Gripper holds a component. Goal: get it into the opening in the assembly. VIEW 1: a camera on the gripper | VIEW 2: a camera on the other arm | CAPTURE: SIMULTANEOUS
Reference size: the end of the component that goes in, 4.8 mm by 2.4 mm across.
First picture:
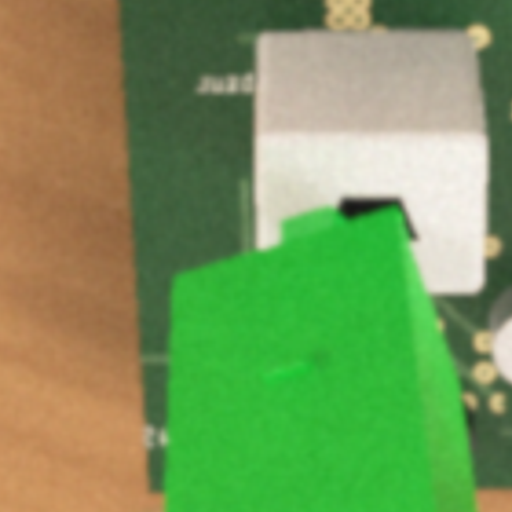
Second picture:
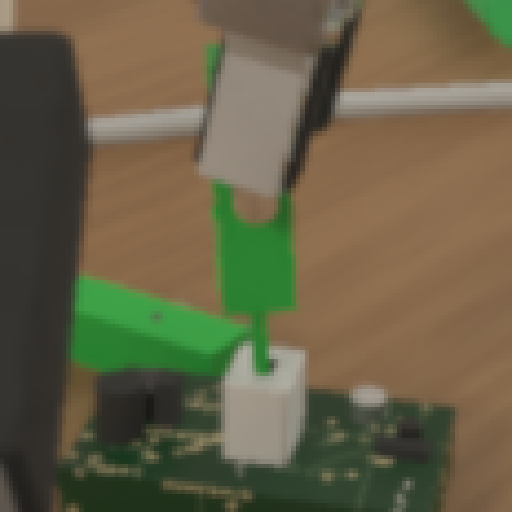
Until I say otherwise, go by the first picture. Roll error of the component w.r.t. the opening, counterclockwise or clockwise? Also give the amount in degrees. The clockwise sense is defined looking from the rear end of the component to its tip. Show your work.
Across its tip, its midline runs from (273, 242) to (351, 217)
Matched to the opening, that would run from (270, 230) to (353, 229)
So it's rolled about 18° counterclockwise
Answer: counterclockwise, 18°
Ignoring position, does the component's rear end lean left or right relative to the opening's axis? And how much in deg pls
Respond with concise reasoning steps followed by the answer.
Tip at (312, 229)
20 mm back along its center line: (322, 404)
If it were straight, that would be at (314, 431)
The difference has a component of 9.5 px right
At about 20.41 px/mm, that's 9.5 / 20.41 = 0.5 mm
Its rear end leans asin(0.5 / 20) = 1° that way, so its tip points left
Answer: right, 1°
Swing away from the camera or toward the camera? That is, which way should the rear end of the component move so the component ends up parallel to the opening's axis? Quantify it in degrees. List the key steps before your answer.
If it were straight, the component would be seen about 29° from end-on
It's seen about 25° from end-on
Its rear end leans 29 - 25 = 4° toward the camera, so its tip points away from the camera
Answer: away, 4°
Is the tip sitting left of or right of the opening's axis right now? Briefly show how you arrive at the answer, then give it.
Tip at (312, 229), opening at (371, 218)
Gap along the axis ≈ 1.1 mm
Pushed straight in, it lands at (312, 219)
Its miss has a component of 58.9 px left
Scale that way ≈ 18.05 px/mm
Offset = 58.9 / 18.05 = 3.3 mm
Answer: left
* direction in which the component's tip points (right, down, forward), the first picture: [-0.06, -0.57, 0.82]
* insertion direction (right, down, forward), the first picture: [-0.04, -0.63, 0.77]
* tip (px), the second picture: (260, 369)
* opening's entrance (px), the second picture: (265, 365)
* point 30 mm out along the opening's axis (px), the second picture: (269, 182)
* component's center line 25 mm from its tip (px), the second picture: (252, 213)
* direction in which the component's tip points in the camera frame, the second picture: [0.02, 0.94, 0.33]
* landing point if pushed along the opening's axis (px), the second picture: (260, 376)
